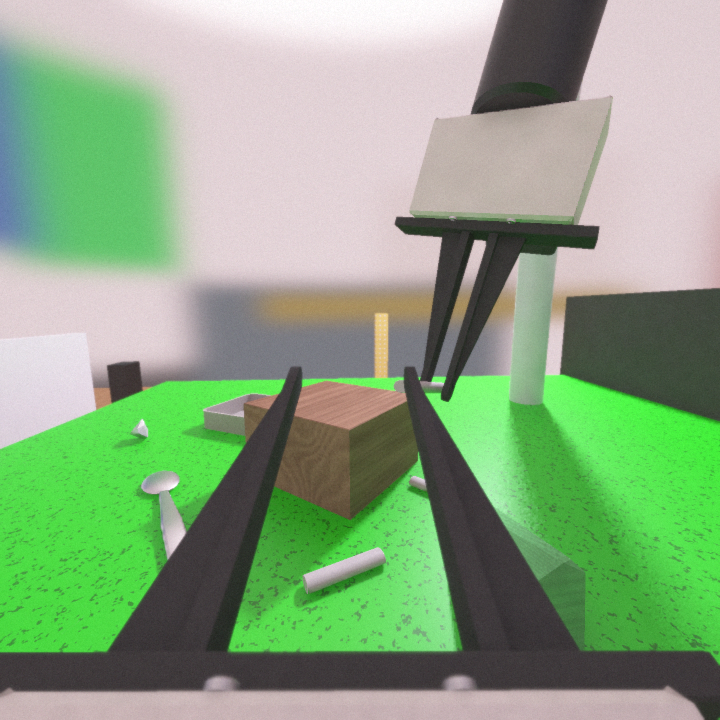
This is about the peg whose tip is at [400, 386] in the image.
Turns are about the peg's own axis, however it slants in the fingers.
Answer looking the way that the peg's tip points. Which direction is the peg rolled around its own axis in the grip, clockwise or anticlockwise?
clockwise
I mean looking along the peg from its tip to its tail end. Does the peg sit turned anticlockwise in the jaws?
yes
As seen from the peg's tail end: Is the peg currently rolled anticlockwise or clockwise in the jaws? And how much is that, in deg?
clockwise, 16°
